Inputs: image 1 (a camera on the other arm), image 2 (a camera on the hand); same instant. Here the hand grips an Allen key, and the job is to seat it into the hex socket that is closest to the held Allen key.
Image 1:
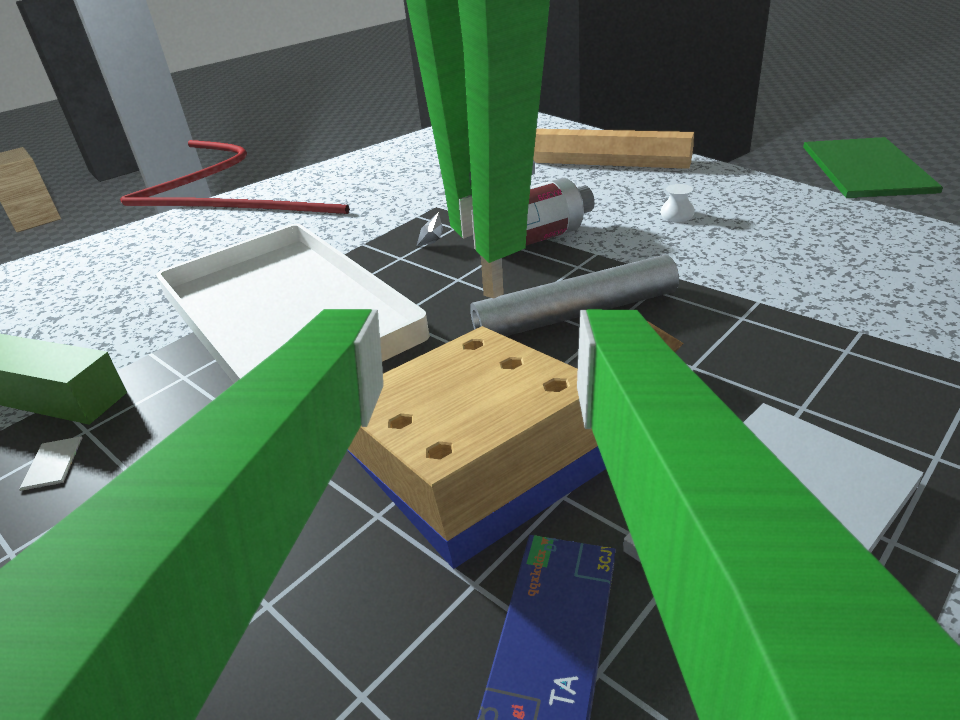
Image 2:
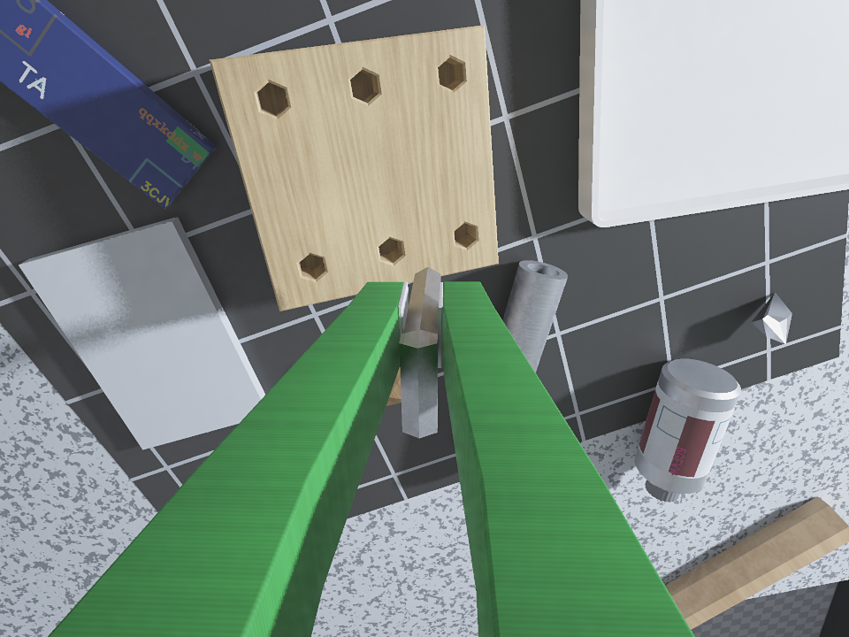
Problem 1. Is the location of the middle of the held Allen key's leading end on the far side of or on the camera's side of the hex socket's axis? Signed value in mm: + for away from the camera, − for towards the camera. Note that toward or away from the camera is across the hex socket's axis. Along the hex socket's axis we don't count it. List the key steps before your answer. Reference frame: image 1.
Image 1: tip at (493, 292), hex socket at (511, 363)
Image 2: tip at (427, 280), hex socket at (391, 251)
Let g be the gap along the axis, d the offset away from image 1's camera, and s the offset to the right in image 1
s ≈ -1.8 mm
In image 1 it looks 28.4 mm out along the axis: 0.88 g + 0.48 d = 28.4
In image 2 it looks 13.3 mm out along the axis: 0.35 g + 0.78 d + 0.52 s = 13.3
Solving: g = 29.6 mm, d = 5.0 mm
=> 5.0
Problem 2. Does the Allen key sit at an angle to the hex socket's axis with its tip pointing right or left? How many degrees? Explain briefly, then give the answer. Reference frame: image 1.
Tip at (493, 292)
10 mm back along its center line: (492, 271)
If it were straight, that would be at (488, 268)
The difference has a component of 2.6 px right
At about 2.62 px/mm, that's 2.6 / 2.62 = 1.0 mm
Its back end leans asin(1.0 / 10) = 6° that way, so its tip points left
=> Left, 6°
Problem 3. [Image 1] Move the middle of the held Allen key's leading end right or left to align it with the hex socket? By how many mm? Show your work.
Tip at (493, 292), hex socket at (511, 363)
Gap along the axis ≈ 29.8 mm
Pushed straight in, it lands at (506, 358)
Its miss has a component of 4.5 px left
Scale that way ≈ 2.46 px/mm
Offset = 4.5 / 2.46 = 1.8 mm
=> Right, 1.8 mm
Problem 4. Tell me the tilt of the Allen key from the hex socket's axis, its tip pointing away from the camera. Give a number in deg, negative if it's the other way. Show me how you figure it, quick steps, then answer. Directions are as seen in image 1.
Tip at (493, 292)
10 mm back along its center line: (492, 271)
If it were straight, that would be at (488, 268)
The difference has a component of 2.7 px towards the camera
At about 0.93 px/mm, that's 2.7 / 0.93 = 2.9 mm
Its back end leans asin(2.9 / 10) = 17° that way, so its tip points away from the camera
=> 17
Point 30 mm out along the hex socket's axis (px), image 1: (498, 295)
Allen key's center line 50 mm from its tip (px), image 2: (418, 358)
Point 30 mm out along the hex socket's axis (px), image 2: (411, 281)
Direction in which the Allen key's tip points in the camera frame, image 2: [0.04, -0.40, 0.92]
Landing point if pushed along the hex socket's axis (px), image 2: (405, 251)
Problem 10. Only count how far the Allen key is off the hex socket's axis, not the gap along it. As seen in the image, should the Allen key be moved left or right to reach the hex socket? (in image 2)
Left
